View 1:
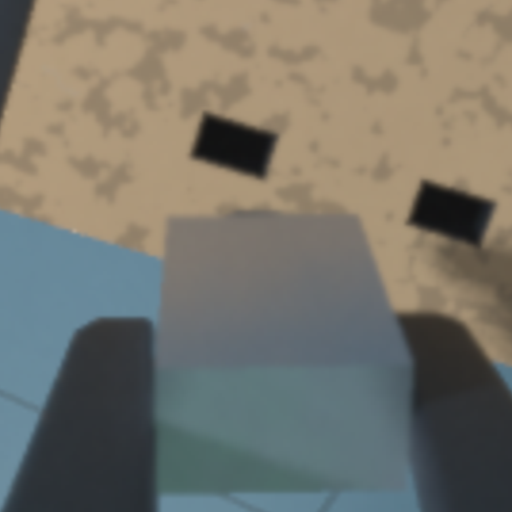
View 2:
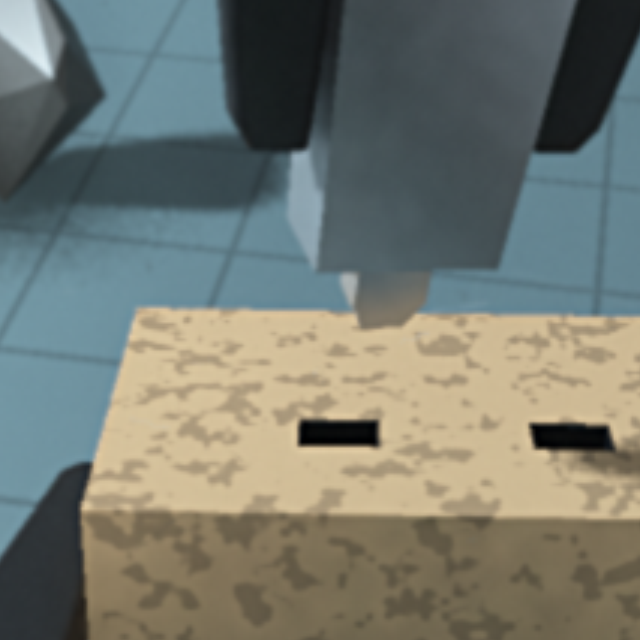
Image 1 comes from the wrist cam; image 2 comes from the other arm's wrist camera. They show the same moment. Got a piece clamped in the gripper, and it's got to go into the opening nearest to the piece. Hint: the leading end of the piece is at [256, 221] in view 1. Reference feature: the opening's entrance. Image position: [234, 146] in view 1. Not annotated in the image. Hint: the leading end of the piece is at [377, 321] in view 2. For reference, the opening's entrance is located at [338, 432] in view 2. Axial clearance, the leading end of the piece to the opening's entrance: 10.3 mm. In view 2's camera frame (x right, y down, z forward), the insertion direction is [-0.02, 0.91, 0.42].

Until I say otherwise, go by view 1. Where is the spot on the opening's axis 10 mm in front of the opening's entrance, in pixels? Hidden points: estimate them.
[227, 191]

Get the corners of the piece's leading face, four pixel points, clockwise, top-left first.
[235, 210], [277, 209], [277, 232], [235, 233]

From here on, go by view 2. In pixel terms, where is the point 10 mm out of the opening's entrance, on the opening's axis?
[341, 315]

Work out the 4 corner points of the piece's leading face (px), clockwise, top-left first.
[354, 315], [394, 314], [401, 327], [361, 328]

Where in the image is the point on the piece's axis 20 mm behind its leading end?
[423, 65]

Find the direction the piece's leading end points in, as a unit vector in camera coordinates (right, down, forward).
[-0.15, 0.86, 0.48]

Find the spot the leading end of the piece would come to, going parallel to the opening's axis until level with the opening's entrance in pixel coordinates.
[374, 443]

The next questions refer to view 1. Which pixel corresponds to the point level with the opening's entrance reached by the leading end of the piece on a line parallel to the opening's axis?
[261, 173]

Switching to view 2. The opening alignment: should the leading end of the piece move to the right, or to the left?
Left

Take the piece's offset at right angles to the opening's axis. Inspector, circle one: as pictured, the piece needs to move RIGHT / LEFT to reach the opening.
Left

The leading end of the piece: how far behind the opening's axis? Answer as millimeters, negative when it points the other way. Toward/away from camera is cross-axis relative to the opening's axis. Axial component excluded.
-1

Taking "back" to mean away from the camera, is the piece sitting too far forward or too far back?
too far forward

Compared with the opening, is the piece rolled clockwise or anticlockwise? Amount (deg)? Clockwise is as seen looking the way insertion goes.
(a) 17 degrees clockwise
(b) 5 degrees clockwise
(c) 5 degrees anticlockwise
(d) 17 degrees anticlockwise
d

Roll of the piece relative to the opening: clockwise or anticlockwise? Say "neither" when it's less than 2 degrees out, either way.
Anticlockwise

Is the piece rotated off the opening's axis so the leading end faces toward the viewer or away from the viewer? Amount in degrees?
Away, 4 degrees

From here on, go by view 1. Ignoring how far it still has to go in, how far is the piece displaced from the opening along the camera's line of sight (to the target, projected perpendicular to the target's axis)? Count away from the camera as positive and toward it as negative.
+2 mm

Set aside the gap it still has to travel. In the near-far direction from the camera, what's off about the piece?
It's too far from the camera.
